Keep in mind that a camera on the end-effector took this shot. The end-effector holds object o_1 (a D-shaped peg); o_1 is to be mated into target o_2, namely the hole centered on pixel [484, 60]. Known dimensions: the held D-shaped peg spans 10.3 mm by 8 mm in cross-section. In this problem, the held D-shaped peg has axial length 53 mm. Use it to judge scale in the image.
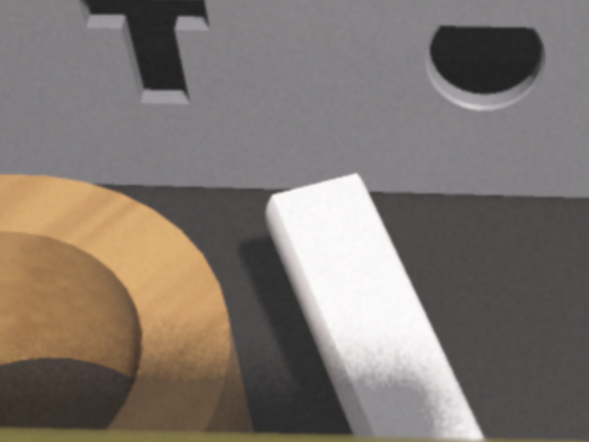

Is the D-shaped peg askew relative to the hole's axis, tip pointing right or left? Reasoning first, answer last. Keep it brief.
Tip at (316, 206)
20 mm back along its center line: (386, 366)
If it were straight, that would be at (294, 366)
The difference has a component of 91.1 px right
At about 11.19 px/mm, that's 91.1 / 11.19 = 8.1 mm
Its tail end leans asin(8.1 / 20) = 24° that way, so its tip points left
Final answer: left
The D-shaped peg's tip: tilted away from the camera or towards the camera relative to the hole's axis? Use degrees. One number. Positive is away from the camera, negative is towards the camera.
-3
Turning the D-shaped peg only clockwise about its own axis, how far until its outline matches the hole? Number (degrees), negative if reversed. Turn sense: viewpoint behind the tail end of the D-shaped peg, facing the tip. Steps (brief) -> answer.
Across its tip, its midline runs from (266, 219) to (365, 193)
Matched to the hole, that would run from (266, 220) to (365, 192)
So it's rolled about 2° clockwise
Final answer: -2
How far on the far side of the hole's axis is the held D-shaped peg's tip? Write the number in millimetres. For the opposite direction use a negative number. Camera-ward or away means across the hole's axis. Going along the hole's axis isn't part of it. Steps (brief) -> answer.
Tip at (316, 206), hole at (484, 60)
Gap along the axis ≈ 17.7 mm
Pushed straight in, it lands at (331, 87)
Its miss has a component of 41.5 px away from the camera
Scale that way ≈ 8.15 px/mm
Offset = 41.5 / 8.15 = 5.1 mm
Final answer: 5.1
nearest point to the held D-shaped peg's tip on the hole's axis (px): (481, 181)
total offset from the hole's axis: 16.4 mm
